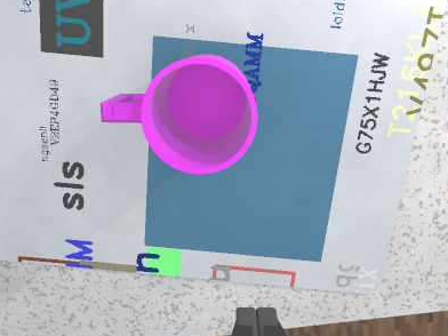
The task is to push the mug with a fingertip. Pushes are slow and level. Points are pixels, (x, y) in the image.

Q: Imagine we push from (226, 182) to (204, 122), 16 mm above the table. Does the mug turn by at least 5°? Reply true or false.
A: false
